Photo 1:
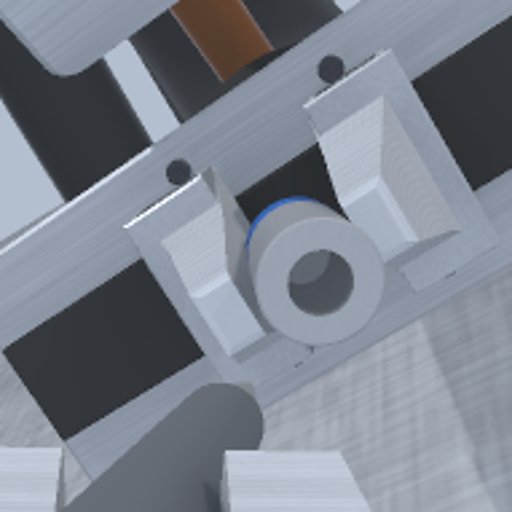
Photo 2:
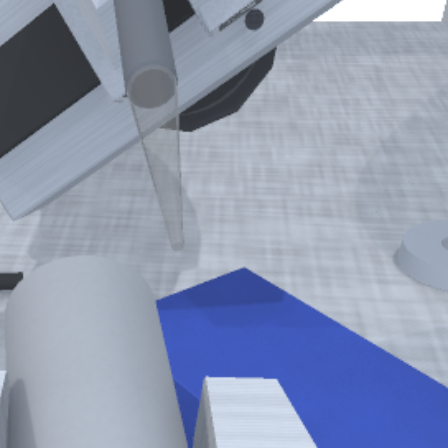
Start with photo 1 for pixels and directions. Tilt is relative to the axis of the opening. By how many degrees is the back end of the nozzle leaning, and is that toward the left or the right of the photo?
6°, toward the left.

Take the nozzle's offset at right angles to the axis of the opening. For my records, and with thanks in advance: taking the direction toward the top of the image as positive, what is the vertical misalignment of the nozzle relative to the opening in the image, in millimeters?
-11 mm

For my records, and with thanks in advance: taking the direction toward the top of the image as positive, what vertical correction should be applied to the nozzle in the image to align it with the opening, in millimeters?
+11 mm

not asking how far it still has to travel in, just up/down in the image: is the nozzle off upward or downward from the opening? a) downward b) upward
a

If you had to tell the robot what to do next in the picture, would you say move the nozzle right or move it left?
I'd say move it right.

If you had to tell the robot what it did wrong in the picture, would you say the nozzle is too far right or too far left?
I'd say it's too far left.

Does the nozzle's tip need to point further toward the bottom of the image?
No
